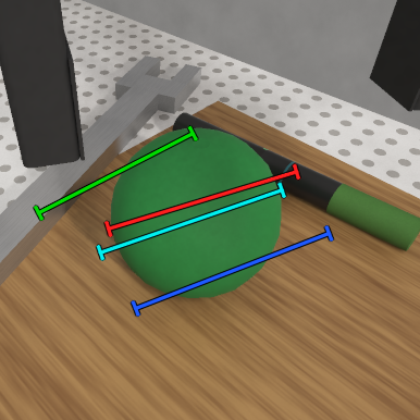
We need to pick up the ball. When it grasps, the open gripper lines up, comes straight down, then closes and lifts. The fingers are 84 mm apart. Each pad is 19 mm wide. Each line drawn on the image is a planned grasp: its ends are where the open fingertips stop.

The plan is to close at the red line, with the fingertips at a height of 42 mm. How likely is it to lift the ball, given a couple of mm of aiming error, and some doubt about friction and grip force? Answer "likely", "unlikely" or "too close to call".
likely
